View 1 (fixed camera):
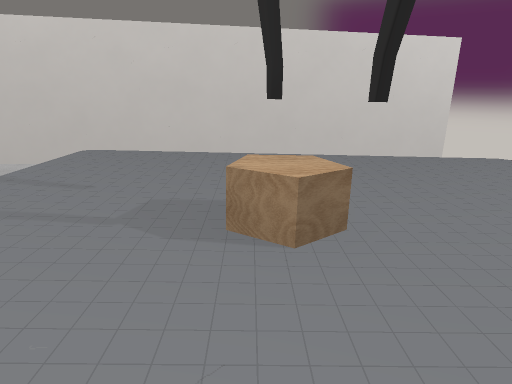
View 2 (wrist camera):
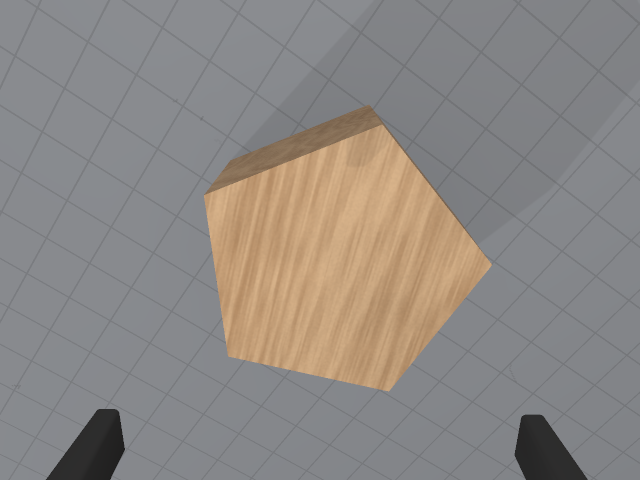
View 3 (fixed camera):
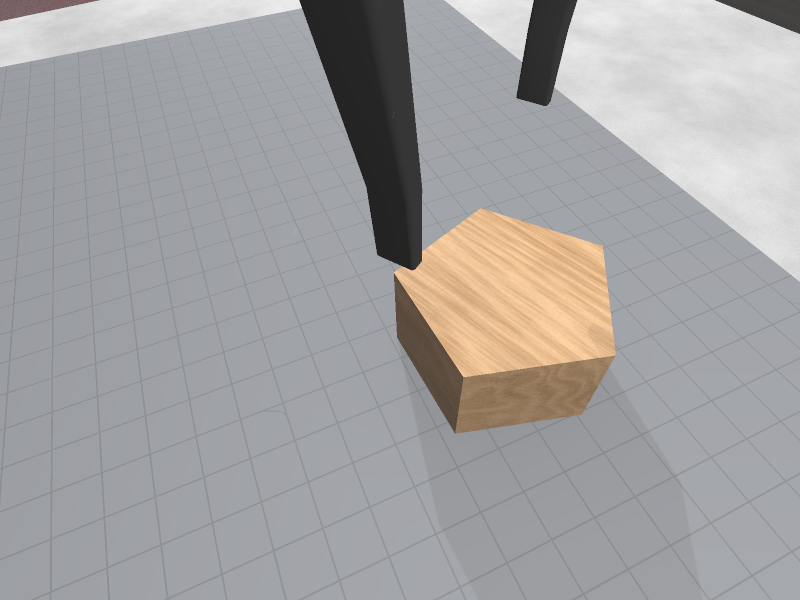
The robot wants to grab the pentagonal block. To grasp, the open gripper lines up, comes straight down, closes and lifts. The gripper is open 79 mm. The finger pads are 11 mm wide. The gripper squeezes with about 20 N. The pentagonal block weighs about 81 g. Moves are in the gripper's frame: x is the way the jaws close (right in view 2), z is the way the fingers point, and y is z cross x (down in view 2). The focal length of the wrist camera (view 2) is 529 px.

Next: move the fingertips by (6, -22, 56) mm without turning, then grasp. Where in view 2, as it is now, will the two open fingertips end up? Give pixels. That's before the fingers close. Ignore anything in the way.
(202, 233) and (481, 236)

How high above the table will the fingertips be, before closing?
20 mm

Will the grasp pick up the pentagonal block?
Yes

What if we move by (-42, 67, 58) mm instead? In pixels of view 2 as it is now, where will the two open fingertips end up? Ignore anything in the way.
(84, 469) and (312, 472)

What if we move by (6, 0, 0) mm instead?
(152, 431) and (548, 437)

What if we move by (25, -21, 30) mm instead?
(261, 276) and (594, 280)
